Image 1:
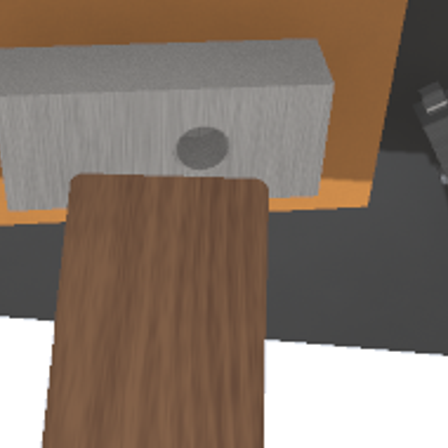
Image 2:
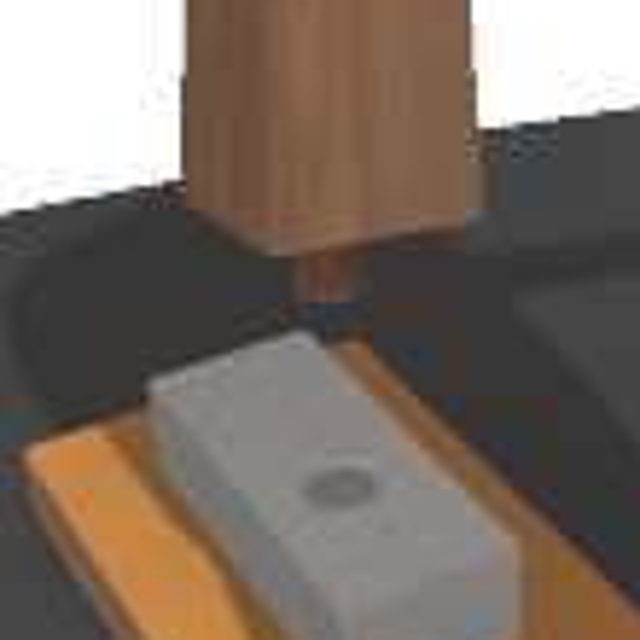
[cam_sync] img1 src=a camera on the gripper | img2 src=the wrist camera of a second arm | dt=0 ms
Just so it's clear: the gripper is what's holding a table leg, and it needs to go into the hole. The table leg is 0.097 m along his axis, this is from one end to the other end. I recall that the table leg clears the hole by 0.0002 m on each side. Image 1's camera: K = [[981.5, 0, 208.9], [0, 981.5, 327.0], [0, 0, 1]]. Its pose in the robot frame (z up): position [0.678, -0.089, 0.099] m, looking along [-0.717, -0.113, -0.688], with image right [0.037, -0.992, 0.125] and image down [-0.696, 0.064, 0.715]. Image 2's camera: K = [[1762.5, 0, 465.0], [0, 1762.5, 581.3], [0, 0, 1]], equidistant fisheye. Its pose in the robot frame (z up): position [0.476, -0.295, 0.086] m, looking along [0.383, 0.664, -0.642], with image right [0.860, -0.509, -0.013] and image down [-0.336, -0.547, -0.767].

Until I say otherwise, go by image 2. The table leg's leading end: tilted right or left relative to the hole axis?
left
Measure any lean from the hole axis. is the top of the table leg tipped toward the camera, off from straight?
no
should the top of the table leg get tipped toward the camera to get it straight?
yes
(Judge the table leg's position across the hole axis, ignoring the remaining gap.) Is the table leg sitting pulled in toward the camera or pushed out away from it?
Pushed out away from the camera, 10.1 mm.
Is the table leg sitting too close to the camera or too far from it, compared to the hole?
Too far
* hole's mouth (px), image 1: x=202, y=151
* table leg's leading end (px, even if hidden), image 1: x=171, y=217
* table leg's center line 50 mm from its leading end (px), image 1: x=159, y=415
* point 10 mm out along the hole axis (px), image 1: x=209, y=181
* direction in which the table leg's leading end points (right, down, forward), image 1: [0.01, -0.64, 0.77]
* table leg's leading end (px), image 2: x=329, y=289
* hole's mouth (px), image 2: x=339, y=484
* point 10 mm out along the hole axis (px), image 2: x=335, y=426
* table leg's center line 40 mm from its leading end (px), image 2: x=324, y=4
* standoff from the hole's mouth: 26.0 mm
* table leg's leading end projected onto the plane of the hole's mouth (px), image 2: x=340, y=442
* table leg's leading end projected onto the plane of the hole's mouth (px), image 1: x=158, y=133
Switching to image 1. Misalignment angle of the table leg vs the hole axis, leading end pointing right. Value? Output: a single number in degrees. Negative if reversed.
7
